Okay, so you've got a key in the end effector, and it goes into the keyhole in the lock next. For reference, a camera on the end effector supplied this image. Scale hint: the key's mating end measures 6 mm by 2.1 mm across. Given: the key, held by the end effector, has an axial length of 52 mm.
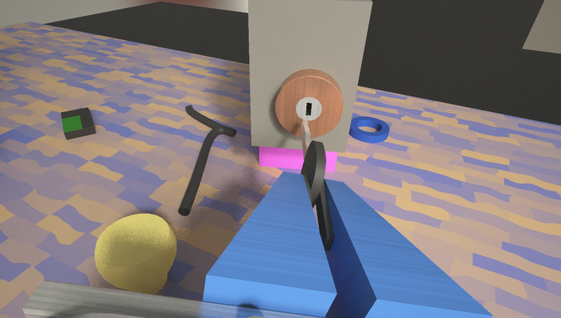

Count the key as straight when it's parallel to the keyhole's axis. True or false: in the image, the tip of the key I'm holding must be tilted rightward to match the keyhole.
True

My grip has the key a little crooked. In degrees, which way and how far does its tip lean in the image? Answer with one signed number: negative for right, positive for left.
5°

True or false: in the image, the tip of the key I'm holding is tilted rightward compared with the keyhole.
False

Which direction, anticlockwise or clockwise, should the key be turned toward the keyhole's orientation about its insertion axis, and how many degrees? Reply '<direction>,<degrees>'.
anticlockwise,10

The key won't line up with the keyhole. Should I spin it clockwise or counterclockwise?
Spin it 10° counterclockwise.

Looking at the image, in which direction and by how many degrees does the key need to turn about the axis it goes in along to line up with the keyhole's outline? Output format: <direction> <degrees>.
counterclockwise 10

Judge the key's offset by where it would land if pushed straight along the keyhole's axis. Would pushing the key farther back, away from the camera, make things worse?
Yes

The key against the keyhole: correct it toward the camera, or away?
toward the camera

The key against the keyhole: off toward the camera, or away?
away

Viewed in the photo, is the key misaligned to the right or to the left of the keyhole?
Left

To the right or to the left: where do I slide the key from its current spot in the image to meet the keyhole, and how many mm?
To the right, 1.8 mm

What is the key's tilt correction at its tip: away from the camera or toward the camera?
The tip needs 2° toward the camera.

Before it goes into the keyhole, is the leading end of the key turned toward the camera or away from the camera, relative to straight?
away
